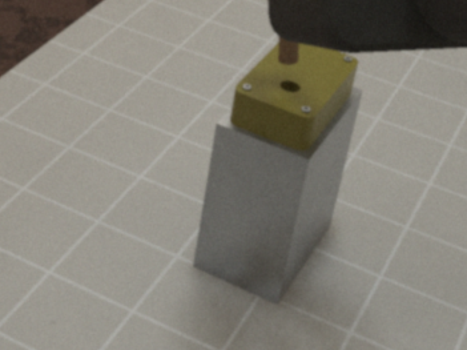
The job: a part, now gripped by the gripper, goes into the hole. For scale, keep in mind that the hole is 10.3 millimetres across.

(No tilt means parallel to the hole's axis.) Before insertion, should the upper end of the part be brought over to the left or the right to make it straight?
right

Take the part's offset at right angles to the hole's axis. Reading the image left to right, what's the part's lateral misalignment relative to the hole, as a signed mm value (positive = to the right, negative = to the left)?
-3.4 mm

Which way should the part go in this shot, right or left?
It should go right.
